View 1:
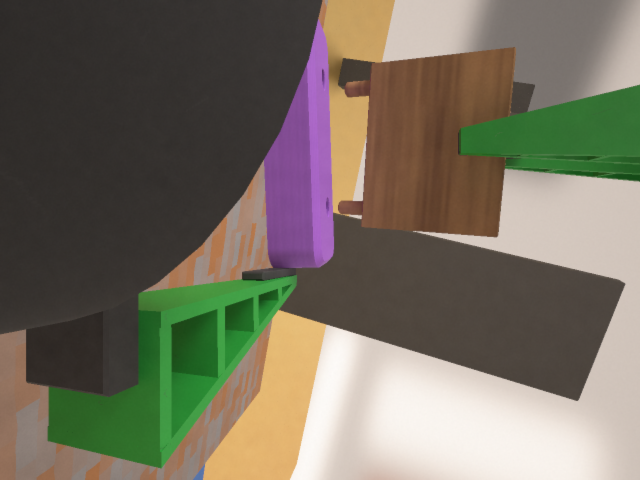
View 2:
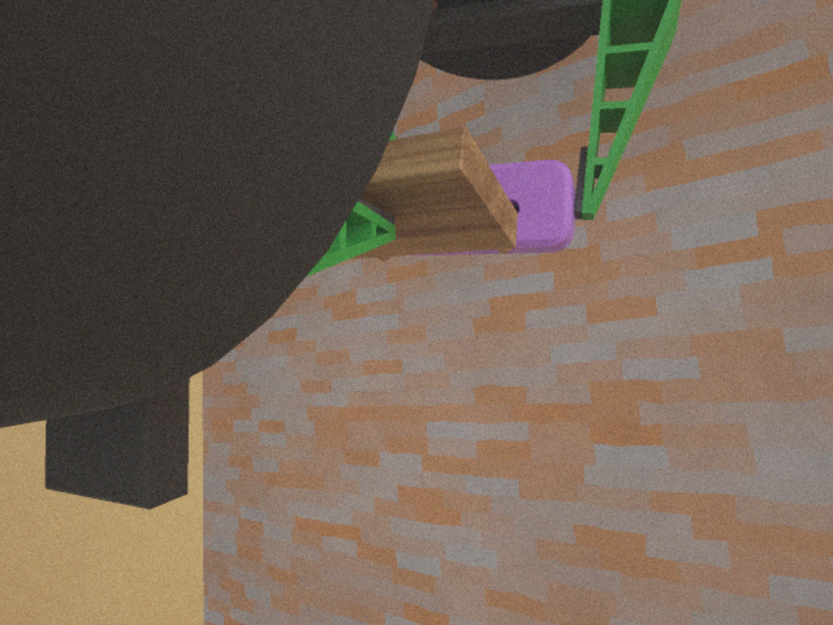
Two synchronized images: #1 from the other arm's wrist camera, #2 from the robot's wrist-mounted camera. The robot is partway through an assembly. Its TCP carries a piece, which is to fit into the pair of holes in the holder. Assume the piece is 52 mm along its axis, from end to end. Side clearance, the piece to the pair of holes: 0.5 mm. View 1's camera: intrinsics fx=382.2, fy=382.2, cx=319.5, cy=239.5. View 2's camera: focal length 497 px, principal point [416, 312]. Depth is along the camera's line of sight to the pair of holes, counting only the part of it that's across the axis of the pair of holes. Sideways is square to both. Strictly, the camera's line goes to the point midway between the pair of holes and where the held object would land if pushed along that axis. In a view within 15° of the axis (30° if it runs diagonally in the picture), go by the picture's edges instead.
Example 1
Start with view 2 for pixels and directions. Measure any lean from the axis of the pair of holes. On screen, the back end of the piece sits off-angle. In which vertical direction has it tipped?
Up

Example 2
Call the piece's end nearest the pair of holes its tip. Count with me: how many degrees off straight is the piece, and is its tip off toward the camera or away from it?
12 degrees, toward the camera.

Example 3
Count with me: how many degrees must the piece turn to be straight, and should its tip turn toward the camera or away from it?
12 degrees, away from the camera.

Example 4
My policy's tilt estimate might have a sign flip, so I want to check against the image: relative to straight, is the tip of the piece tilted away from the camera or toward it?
The tip is tilted toward the camera.

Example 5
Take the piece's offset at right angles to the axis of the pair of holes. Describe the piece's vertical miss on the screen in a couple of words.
Too far down
